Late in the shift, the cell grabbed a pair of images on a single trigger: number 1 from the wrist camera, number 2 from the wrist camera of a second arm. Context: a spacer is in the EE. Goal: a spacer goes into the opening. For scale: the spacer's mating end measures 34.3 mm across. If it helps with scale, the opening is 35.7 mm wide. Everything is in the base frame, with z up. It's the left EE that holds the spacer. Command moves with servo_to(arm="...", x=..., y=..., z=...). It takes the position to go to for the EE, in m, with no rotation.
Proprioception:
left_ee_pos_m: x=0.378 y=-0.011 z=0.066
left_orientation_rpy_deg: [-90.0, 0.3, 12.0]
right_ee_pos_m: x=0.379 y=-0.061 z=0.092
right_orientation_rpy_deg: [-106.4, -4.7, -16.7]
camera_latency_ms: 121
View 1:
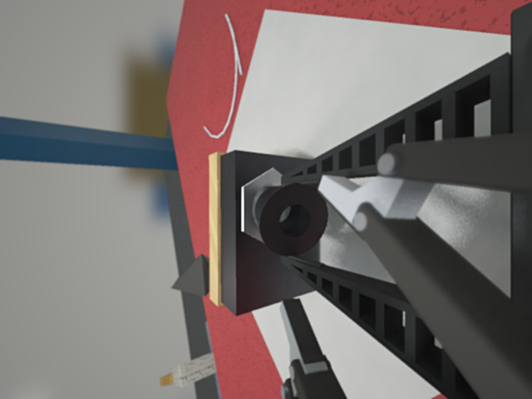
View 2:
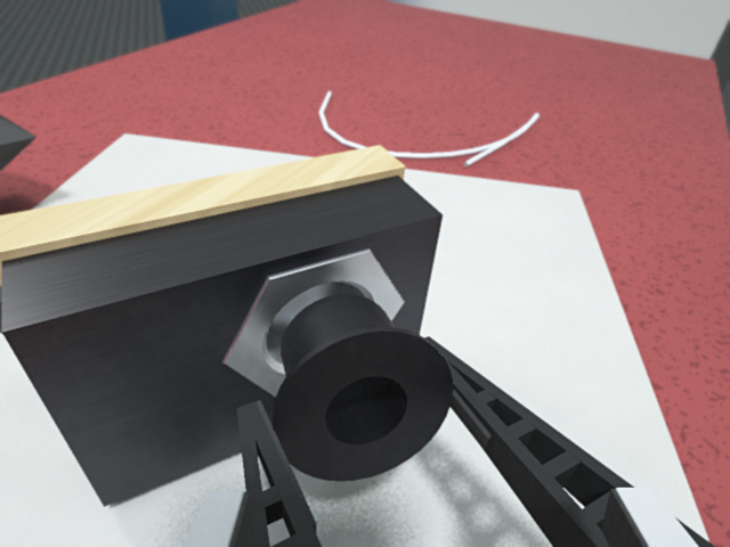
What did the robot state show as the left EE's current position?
x=0.378 y=-0.011 z=0.066

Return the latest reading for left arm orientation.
[-90.0, 0.3, 12.0]
